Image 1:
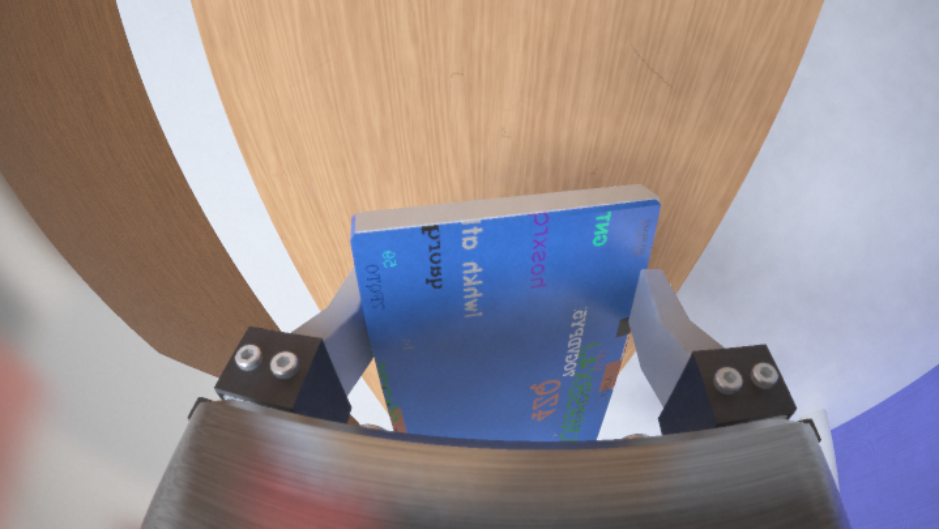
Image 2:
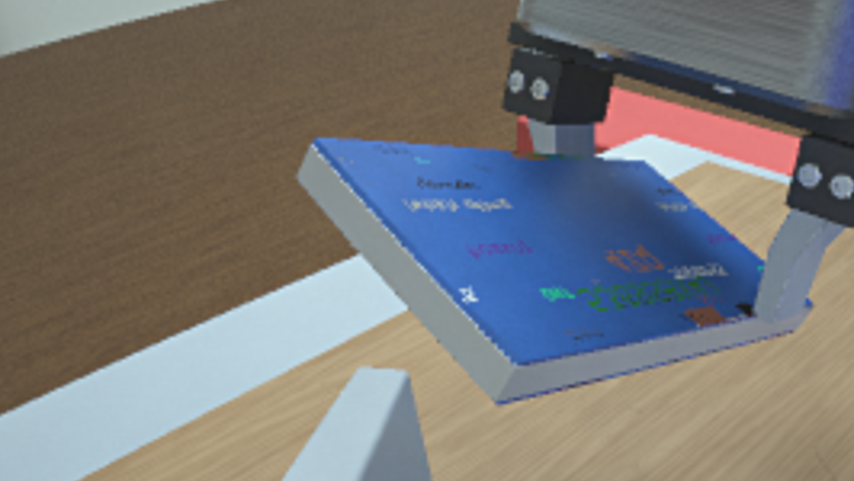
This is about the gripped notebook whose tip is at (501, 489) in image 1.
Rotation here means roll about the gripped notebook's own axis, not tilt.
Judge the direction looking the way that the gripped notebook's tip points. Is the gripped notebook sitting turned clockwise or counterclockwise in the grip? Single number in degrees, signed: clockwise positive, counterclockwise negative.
-19
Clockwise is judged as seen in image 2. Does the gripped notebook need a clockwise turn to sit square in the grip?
No
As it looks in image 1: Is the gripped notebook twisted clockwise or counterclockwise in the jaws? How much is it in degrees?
19 deg counterclockwise
